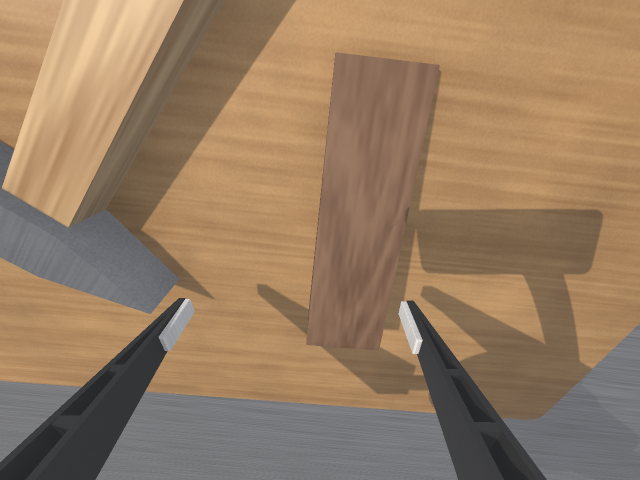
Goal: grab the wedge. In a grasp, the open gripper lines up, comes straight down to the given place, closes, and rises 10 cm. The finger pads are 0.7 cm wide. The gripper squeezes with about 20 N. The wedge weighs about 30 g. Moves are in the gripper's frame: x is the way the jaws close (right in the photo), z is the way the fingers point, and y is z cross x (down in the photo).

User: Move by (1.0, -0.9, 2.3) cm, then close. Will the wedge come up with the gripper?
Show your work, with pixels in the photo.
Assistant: Open fingertips: (235, 252) and (412, 254)
Their height above the table: 0.7 cm
Way in: clear.
The fingers overlap it by 1.1 cm from their tips.
Width at the pads: 3.3 cm
Once gripped, the pads press on it head-on.
Weight: about 30 g
Center of mass: (353, 253), 0.1 cm horizontally from the middle of where it's gripped
The pads can hold that.
Answer: Yes

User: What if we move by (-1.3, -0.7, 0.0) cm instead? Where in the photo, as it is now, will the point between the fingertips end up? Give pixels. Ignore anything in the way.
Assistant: (259, 290)

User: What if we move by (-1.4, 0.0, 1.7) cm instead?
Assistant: (266, 277)

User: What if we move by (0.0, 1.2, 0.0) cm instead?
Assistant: (297, 327)

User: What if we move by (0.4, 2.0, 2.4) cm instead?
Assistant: (310, 301)

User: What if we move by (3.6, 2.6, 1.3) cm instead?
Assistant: (376, 328)

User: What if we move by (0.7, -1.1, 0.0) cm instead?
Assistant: (312, 283)

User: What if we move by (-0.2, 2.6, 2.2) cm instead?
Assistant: (298, 313)
